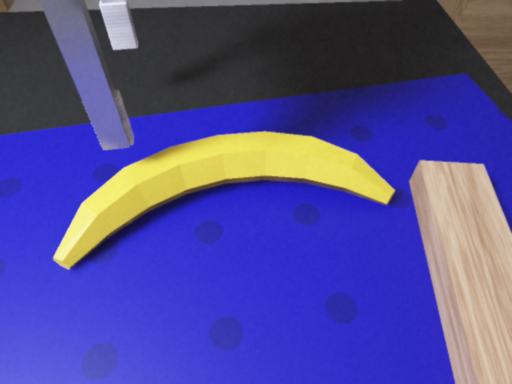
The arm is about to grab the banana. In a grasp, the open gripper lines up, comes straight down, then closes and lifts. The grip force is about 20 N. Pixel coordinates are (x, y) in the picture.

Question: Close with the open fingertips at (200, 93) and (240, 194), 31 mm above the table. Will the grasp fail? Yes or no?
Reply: Yes
